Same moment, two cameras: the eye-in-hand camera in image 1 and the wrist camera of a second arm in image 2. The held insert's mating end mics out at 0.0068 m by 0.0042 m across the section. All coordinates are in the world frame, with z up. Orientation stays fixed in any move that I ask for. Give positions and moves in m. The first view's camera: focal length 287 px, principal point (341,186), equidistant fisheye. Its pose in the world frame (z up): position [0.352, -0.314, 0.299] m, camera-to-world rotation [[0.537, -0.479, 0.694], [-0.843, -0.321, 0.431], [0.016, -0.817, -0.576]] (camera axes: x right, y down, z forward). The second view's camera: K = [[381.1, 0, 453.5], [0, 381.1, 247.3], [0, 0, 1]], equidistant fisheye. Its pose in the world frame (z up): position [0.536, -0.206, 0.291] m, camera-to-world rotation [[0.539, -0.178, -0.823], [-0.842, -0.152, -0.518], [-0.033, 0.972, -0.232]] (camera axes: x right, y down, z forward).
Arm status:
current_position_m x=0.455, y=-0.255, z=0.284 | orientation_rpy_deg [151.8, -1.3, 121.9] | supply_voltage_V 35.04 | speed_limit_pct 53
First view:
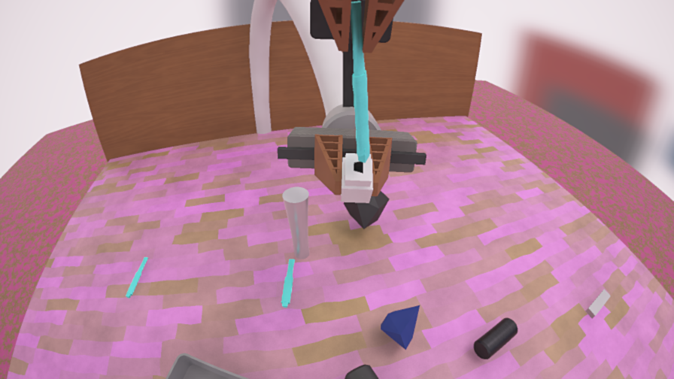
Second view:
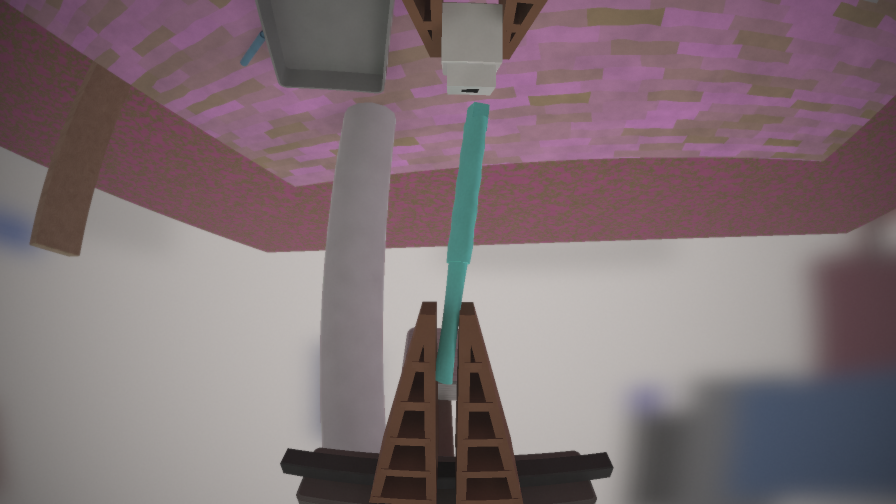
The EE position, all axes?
x=0.455, y=-0.255, z=0.284
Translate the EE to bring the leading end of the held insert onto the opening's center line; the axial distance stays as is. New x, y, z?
x=0.452, y=-0.254, z=0.283
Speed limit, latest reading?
53%
